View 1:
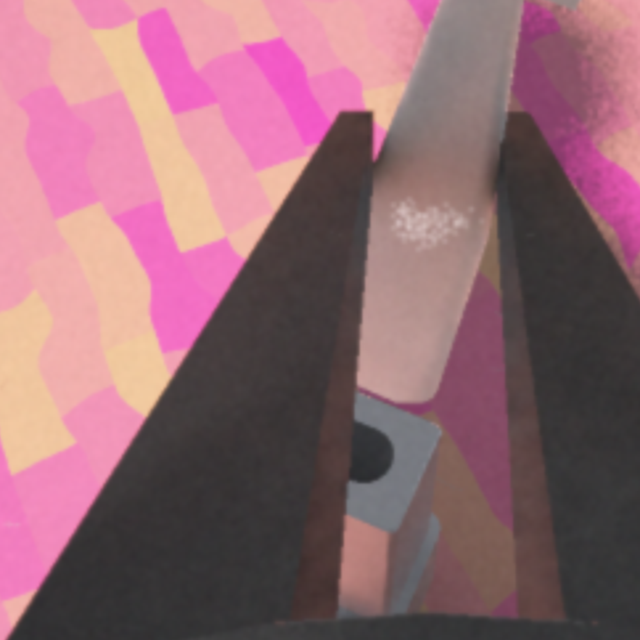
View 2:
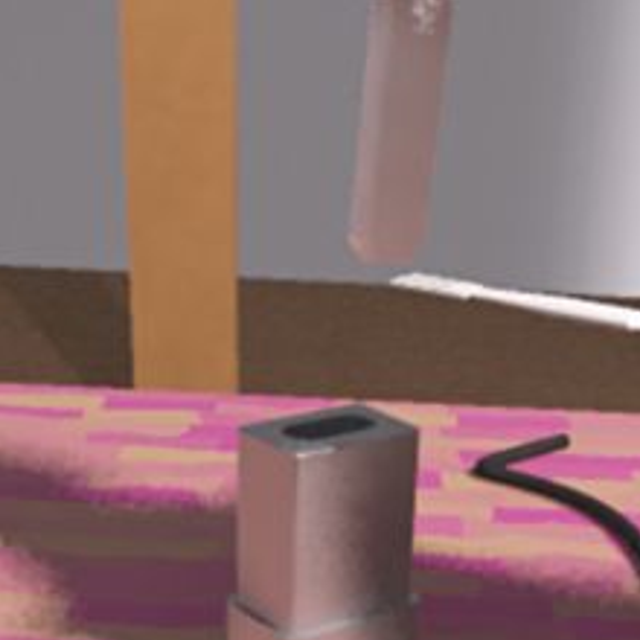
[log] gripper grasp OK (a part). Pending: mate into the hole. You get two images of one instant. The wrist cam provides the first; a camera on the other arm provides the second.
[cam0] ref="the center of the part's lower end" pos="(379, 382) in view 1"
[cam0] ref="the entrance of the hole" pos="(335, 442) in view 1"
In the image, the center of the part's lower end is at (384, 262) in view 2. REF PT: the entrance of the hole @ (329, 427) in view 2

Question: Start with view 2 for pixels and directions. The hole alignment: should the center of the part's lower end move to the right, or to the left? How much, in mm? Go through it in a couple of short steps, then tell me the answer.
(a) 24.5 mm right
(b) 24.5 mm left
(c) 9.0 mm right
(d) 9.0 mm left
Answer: Leading end at (384, 262), hole at (329, 427)
Gap along the axis ≈ 30.5 mm
Pushed straight in, it lands at (377, 425)
Its miss has a component of 47.3 px to the right
Scale that way ≈ 5.26 px/mm
Offset = 47.3 / 5.26 = 9.0 mm
Answer: d
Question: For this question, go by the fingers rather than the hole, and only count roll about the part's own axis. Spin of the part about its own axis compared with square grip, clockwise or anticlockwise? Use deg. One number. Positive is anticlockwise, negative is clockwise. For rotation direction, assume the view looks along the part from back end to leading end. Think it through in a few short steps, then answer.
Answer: Across its leading end, its midline runs from (364, 262) to (404, 262)
Square in the fingers, that would run from (372, 264) to (397, 261)
So it's rolled about 20° clockwise
Answer: -20
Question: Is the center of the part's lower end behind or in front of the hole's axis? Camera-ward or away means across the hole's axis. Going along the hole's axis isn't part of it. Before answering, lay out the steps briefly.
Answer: View 2: leading end at (384, 262), hole at (329, 427)
View 1: leading end at (379, 382), hole at (335, 442)
Let g be the gap along the axis, d the offset away from view 2's camera, and s the offset to the right in view 2
s ≈ 9.0 mm
In view 2 it looks 29.6 mm out along the axis: 0.95 g + 0.31 d - 0.01 s = 29.6
In view 1 it looks 6.1 mm across the axis (right is positive): 0.9 d + 0.44 s = 6.1
Solving: g = 30.5 mm, d = 2.4 mm
Answer: behind
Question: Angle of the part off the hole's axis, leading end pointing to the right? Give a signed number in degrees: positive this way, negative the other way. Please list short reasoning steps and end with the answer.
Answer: Leading end at (384, 262)
30 mm back along its center line: (405, 83)
If it were straight, that would be at (393, 82)
The difference has a component of 12.1 px to the right
At about 5.85 px/mm, that's 12.1 / 5.85 = 2.1 mm
Its back end leans asin(2.1 / 30) = 4° that way, so its leading end points to the left
Answer: -4
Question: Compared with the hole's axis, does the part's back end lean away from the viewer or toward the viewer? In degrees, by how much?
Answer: away, 5°
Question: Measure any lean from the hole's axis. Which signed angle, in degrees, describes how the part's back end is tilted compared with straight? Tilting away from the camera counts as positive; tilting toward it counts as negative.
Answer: +5°
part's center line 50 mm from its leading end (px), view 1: (437, 168)
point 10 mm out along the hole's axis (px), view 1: (335, 410)
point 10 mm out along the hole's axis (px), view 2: (331, 375)
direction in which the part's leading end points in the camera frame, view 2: [-0.12, 0.92, 0.38]
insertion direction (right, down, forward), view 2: [-0.05, 0.89, 0.46]
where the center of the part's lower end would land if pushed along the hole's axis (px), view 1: (373, 483)
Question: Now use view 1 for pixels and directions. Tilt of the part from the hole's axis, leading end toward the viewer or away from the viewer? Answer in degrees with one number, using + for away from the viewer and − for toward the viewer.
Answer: +1
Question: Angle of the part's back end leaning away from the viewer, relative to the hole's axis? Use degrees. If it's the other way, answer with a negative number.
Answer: -1
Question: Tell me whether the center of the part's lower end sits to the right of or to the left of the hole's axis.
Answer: right
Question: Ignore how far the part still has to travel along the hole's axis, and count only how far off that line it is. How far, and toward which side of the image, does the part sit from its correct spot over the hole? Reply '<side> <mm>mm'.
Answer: right 6.3mm
